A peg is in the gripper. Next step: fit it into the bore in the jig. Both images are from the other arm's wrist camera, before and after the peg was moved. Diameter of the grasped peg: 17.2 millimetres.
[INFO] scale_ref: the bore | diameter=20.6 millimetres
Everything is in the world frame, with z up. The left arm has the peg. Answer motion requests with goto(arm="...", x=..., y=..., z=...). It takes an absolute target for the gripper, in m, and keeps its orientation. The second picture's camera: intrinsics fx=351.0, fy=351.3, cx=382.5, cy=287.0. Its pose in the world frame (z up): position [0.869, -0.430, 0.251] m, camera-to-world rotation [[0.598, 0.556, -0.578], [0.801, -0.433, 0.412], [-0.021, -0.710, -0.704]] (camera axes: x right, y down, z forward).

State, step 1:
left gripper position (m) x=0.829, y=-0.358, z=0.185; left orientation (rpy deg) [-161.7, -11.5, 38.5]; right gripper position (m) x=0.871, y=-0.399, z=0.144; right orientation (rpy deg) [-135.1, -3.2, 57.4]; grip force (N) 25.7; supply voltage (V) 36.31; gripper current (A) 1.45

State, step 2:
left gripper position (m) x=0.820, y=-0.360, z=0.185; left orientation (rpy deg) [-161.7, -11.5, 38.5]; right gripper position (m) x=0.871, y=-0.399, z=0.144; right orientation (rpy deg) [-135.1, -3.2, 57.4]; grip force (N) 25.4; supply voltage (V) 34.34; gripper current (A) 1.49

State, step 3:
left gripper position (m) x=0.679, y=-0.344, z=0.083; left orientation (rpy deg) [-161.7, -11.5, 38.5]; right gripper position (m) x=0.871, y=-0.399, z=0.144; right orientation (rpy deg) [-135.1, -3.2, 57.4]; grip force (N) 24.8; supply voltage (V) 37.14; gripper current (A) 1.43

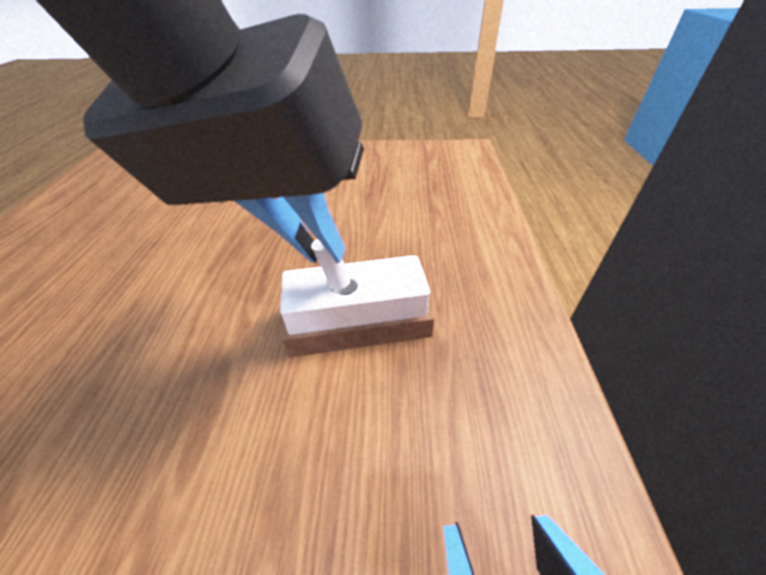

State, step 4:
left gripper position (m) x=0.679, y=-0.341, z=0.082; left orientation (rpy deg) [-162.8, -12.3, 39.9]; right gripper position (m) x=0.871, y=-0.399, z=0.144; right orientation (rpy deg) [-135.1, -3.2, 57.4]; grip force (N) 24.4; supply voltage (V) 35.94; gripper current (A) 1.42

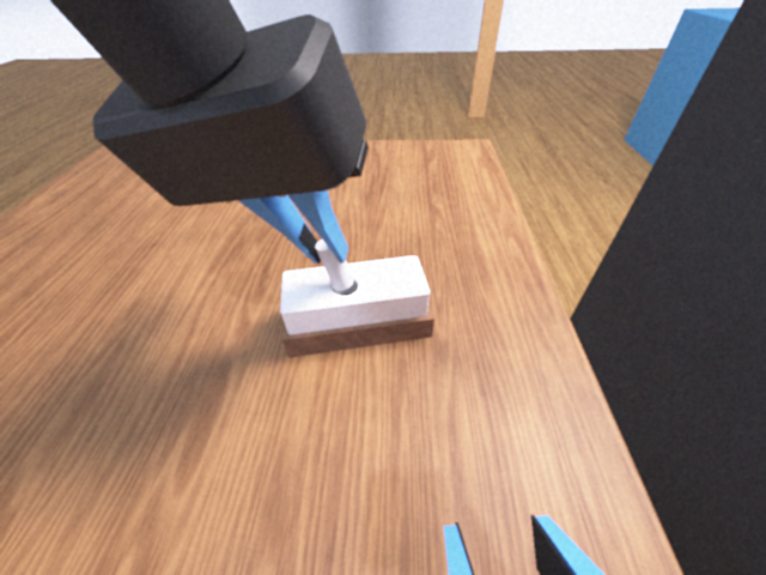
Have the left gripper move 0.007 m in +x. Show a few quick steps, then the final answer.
Now at x=0.679, y=-0.341, z=0.082
Move by x=0.007, y=0.000, z=0.000
x: 0.679 + 0.007 = 0.686
y: -0.341 + 0.000 = -0.341
z: 0.082 + 0.000 = 0.082
Final answer: goto(arm="left", x=0.686, y=-0.341, z=0.082)
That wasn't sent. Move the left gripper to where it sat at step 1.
goto(arm="left", x=0.829, y=-0.358, z=0.185)
